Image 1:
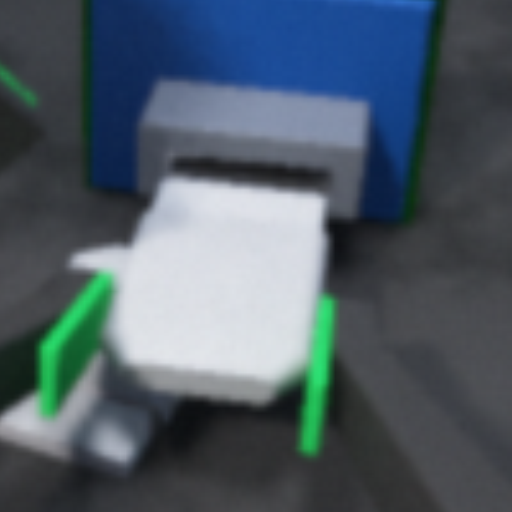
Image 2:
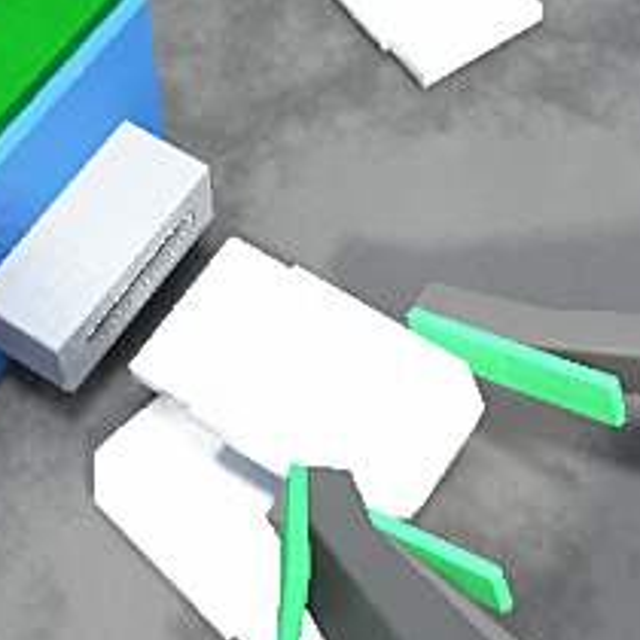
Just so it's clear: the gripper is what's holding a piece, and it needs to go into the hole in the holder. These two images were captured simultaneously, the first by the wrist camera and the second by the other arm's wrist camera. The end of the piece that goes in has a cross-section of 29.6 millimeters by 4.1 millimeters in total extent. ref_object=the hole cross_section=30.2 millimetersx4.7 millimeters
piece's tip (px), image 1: (243, 196)
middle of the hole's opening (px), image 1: (249, 172)
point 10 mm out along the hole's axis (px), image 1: (242, 200)
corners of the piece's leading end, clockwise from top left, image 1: (163, 177), (325, 196), (323, 215), (163, 196)
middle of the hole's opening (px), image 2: (140, 280)
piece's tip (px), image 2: (182, 304)
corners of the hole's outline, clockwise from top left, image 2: (191, 209), (193, 223), (88, 353), (85, 340)
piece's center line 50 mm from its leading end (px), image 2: (441, 459)
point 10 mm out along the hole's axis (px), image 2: (189, 309)
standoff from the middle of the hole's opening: 8.6 mm
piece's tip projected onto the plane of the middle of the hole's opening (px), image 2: (140, 280)
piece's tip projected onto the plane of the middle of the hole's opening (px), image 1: (249, 171)

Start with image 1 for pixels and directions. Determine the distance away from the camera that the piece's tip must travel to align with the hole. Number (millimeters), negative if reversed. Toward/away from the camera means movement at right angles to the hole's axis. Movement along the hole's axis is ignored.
+0.1
